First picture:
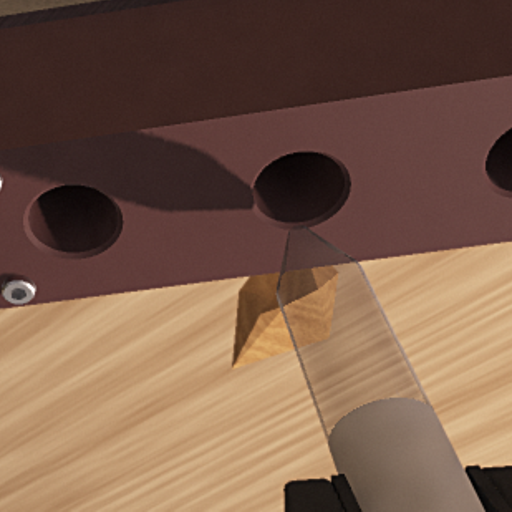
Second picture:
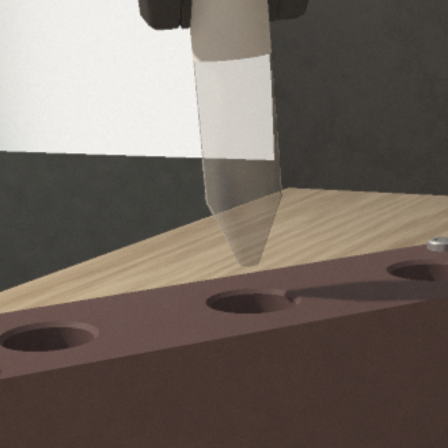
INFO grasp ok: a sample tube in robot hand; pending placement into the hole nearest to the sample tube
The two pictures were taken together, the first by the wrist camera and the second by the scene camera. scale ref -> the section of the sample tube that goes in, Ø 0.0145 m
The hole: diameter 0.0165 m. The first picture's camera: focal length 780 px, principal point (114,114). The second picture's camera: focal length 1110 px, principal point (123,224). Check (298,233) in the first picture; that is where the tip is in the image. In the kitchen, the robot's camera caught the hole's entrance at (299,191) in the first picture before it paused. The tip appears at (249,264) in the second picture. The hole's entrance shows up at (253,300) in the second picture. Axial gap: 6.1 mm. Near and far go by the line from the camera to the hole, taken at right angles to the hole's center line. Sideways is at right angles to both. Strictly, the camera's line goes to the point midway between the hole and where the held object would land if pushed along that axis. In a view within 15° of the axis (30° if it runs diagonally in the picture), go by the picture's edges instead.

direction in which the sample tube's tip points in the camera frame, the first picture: [-0.08, -0.53, 0.85]
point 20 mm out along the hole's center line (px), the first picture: (328,272)

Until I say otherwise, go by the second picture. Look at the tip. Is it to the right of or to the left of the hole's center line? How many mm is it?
0.4 mm left
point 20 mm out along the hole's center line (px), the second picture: (248,197)

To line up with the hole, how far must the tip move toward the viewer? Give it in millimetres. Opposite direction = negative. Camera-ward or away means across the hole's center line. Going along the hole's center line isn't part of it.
4.6

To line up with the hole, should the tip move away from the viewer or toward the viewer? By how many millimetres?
4.6 mm toward

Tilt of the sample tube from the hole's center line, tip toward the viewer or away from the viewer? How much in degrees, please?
2.5° away

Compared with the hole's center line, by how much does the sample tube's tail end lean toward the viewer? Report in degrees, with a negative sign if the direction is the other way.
2.5
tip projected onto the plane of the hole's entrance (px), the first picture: (290,210)
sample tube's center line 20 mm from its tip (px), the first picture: (334,318)
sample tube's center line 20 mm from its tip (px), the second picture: (240,163)
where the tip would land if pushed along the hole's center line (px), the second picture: (250,294)
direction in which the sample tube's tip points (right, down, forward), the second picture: [0.11, 0.97, 0.23]

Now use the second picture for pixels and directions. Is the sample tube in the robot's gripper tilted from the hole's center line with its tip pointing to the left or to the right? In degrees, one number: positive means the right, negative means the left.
2.4

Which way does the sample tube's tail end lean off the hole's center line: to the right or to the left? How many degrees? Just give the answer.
2.4° left
